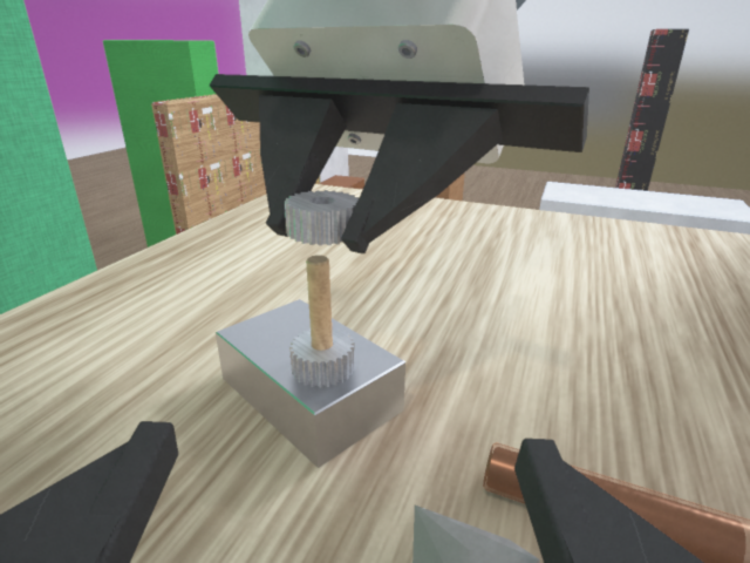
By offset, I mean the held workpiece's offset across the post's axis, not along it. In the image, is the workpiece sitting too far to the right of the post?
Yes

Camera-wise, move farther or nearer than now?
Farther
